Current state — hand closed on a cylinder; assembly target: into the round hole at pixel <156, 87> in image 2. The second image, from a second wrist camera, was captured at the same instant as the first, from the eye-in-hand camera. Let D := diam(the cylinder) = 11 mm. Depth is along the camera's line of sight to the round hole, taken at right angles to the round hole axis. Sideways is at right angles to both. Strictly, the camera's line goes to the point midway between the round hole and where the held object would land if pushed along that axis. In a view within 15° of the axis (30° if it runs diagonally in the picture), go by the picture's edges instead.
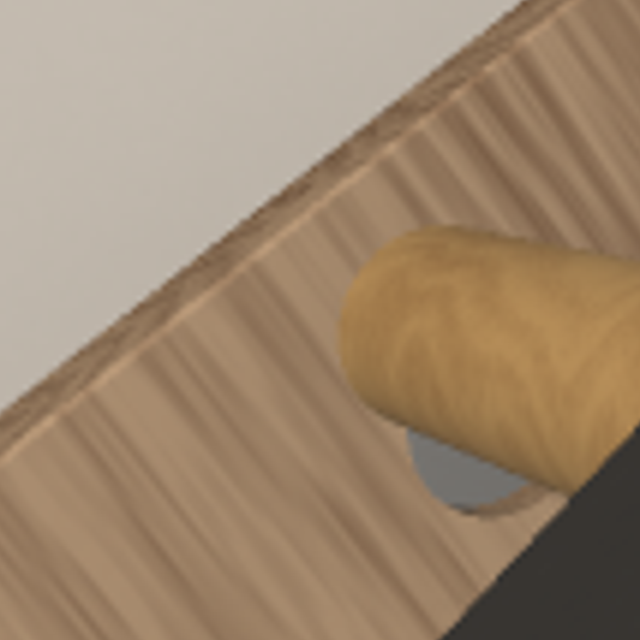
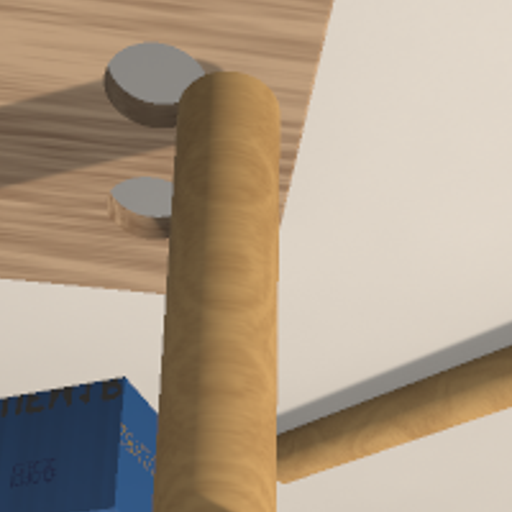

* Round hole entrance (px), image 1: (503, 414)
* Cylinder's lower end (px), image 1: (435, 325)
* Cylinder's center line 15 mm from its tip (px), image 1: (539, 356)
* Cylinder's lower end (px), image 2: (229, 113)
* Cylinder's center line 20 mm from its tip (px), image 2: (223, 265)
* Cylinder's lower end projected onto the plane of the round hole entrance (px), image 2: (229, 90)
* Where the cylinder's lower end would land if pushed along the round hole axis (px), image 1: (415, 318)
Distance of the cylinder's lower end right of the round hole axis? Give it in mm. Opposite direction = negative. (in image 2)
7.9
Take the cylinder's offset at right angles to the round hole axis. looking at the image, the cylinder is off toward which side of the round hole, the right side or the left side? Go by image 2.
the right side
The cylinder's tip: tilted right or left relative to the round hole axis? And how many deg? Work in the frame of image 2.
0°
